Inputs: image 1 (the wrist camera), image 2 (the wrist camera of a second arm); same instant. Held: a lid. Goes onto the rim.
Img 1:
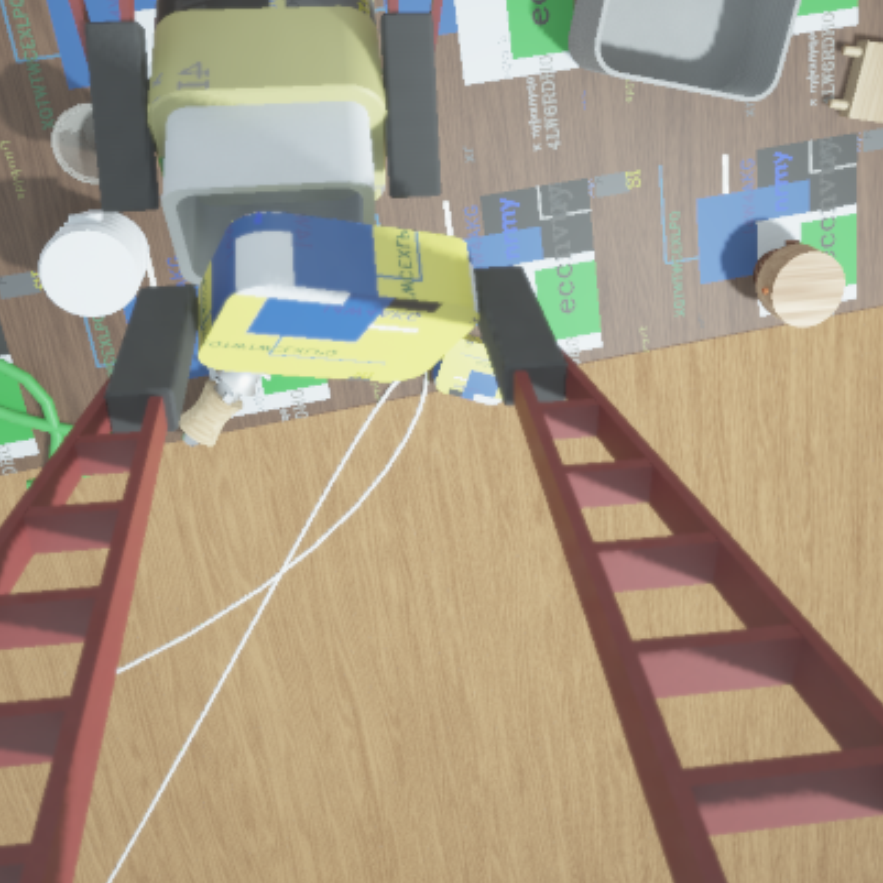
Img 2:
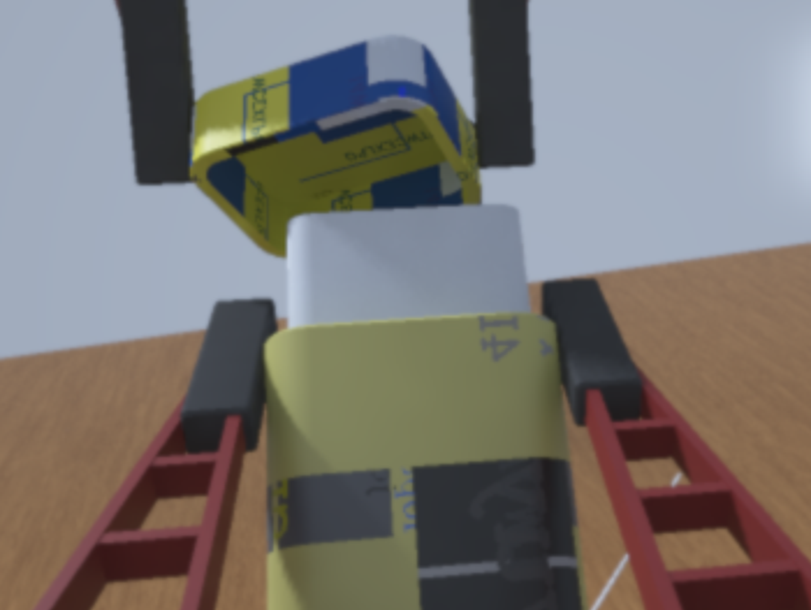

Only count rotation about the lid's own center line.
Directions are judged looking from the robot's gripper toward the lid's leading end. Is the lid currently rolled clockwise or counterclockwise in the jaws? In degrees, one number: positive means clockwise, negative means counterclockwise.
21
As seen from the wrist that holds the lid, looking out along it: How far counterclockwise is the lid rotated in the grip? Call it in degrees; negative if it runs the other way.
-21
